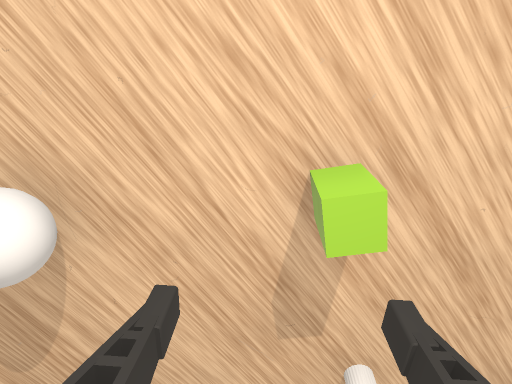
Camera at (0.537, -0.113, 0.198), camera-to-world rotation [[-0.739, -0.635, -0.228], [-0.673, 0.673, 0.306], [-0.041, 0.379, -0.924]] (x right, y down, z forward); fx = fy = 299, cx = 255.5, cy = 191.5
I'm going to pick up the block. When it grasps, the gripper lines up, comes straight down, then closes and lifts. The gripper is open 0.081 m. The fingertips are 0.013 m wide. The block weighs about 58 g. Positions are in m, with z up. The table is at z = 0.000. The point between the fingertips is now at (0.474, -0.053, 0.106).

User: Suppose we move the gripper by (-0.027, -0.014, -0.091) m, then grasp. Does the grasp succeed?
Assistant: Yes

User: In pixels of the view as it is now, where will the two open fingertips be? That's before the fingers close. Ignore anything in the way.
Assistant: (259, 215) and (378, 222)

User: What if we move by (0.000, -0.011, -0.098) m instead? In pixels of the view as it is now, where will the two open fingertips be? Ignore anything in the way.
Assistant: (227, 190) and (345, 197)

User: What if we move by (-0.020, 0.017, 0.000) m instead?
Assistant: (193, 348) and (382, 361)

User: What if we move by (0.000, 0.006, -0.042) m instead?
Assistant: (194, 250) and (346, 260)

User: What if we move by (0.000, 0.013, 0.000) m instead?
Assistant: (160, 318) and (358, 331)

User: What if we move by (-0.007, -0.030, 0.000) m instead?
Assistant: (242, 264) and (462, 278)
